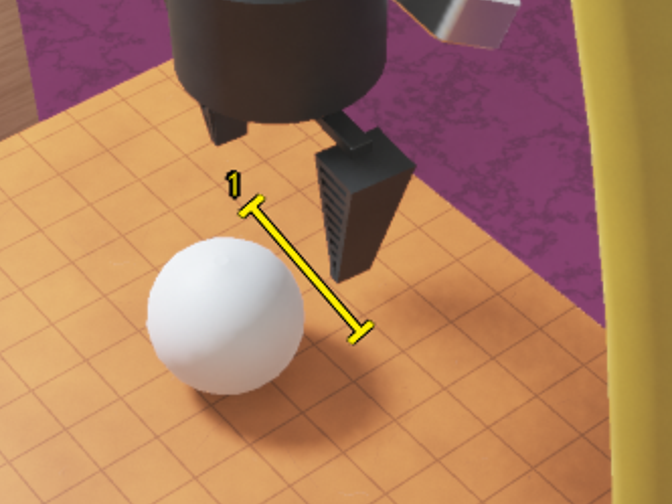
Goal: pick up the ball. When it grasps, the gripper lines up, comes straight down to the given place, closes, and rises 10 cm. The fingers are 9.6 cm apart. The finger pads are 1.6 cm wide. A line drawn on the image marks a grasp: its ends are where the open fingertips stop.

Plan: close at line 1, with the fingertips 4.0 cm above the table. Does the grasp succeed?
No.
